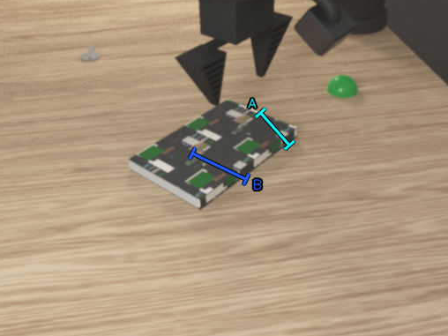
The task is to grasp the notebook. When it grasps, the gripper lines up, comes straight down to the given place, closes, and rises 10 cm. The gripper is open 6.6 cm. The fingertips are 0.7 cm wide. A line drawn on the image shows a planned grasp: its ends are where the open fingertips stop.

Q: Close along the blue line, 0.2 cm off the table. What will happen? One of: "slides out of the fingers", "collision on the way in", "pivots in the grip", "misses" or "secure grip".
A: collision on the way in
